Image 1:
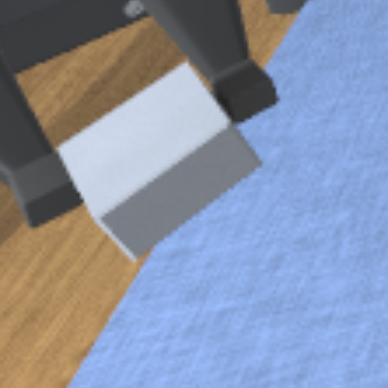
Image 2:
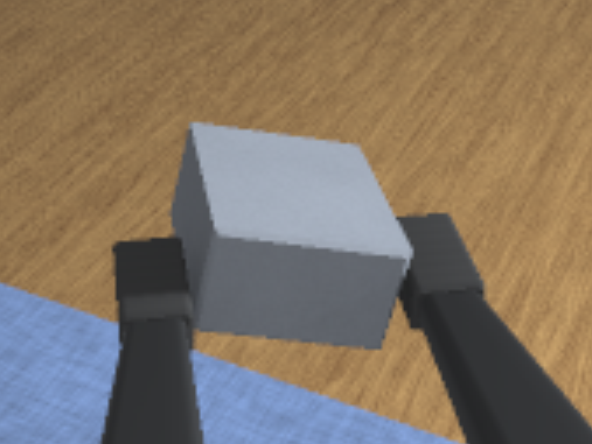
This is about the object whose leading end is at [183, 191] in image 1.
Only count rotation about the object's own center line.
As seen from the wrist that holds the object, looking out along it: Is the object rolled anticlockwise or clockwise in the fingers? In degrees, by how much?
Clockwise, 14°

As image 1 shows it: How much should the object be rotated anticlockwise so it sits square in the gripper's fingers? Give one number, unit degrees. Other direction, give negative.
-14

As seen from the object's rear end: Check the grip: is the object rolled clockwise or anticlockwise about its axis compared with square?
Clockwise
